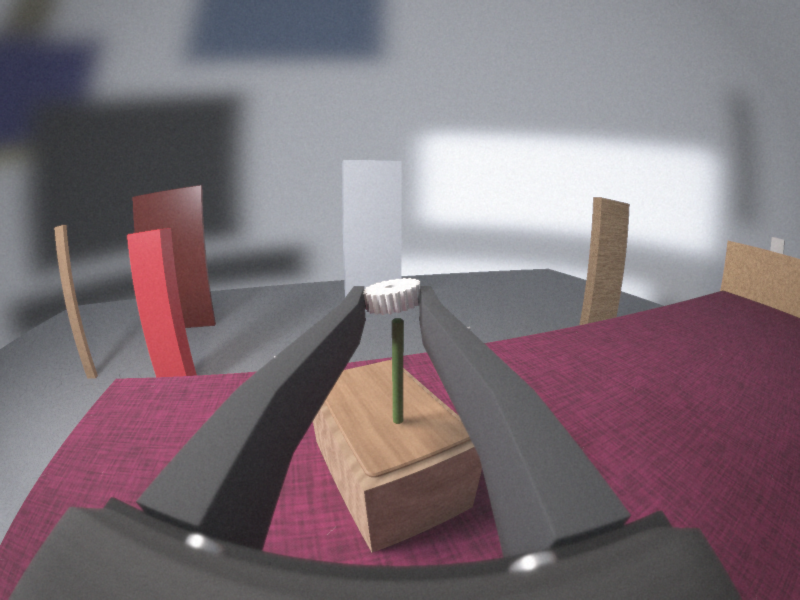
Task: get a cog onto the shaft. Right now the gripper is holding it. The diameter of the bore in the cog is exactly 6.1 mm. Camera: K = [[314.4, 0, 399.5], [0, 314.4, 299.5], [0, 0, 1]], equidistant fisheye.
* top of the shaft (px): [397, 319]
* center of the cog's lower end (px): [394, 304]
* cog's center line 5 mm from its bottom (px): [392, 294]
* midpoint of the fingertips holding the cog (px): [392, 303]
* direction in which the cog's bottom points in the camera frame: [0.16, 0.95, 0.28]
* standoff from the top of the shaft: 7.1 mm

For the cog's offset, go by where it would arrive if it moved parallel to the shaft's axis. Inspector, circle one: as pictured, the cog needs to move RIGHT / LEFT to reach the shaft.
Right

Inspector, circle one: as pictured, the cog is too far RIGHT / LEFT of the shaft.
Left

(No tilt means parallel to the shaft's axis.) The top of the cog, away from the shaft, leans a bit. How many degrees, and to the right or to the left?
9° to the left
